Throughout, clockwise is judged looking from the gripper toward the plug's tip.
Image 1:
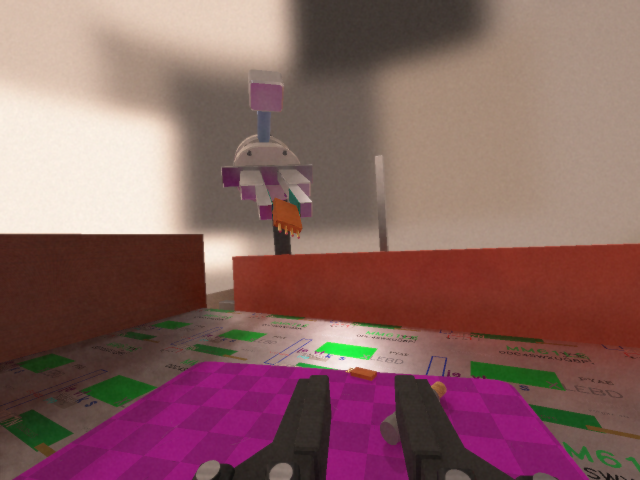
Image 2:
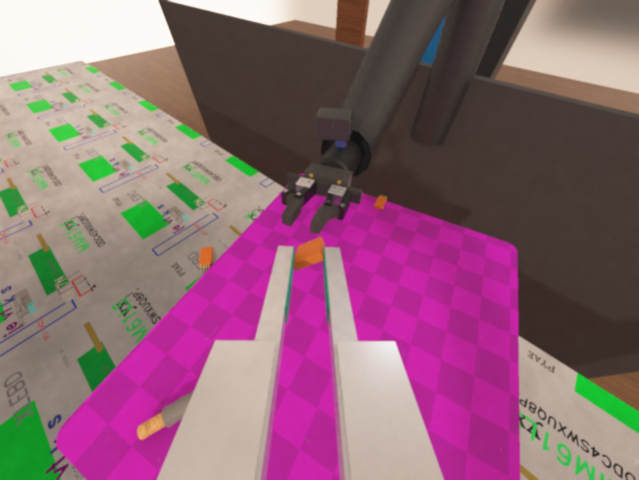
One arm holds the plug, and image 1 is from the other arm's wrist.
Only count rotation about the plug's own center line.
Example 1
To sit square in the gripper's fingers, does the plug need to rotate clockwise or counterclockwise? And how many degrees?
25° clockwise
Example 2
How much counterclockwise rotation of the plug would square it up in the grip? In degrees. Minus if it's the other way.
-25
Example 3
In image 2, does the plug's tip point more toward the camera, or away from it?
Away
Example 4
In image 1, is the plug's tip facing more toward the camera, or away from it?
Toward
